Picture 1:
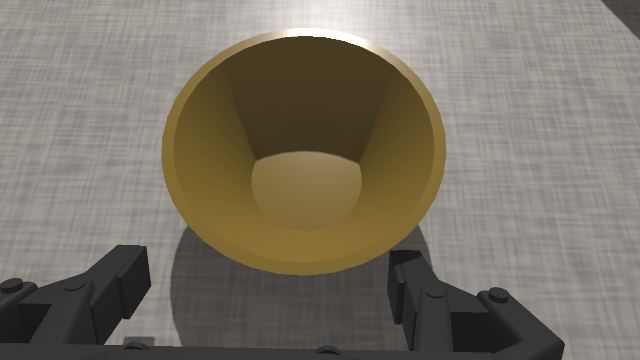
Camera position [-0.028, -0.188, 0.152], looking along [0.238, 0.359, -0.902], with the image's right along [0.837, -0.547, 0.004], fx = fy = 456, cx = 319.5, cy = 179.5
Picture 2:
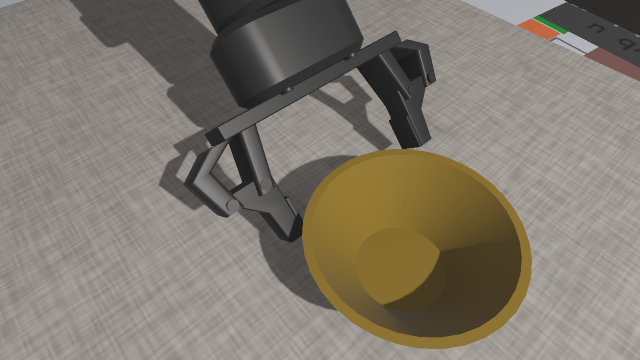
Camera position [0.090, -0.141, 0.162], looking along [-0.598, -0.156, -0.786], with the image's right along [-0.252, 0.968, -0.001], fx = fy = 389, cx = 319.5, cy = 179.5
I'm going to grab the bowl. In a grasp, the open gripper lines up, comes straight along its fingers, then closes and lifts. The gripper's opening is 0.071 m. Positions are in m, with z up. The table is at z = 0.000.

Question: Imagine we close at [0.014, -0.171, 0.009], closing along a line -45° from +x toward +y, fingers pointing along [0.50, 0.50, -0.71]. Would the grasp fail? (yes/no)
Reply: yes

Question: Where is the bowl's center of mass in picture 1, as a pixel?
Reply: [305, 163]
